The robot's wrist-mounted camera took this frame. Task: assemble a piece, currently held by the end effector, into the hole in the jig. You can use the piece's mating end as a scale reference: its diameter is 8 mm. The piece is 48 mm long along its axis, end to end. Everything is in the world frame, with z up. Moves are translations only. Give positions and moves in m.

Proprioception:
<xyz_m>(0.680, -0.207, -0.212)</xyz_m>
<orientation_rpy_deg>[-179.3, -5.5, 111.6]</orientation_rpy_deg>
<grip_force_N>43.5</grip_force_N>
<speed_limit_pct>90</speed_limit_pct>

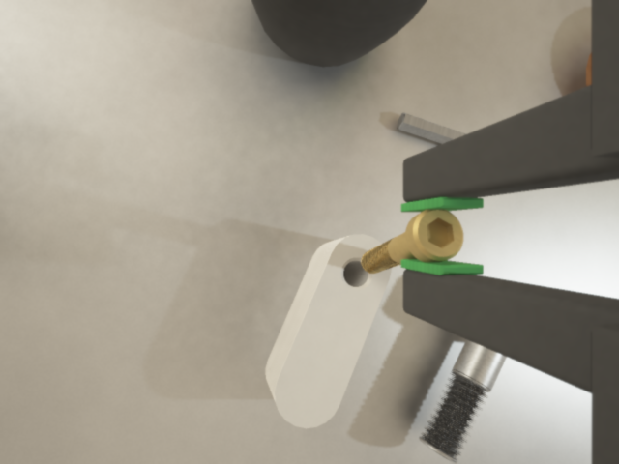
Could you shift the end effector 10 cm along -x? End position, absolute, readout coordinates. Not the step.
(0.580, -0.207, -0.212)
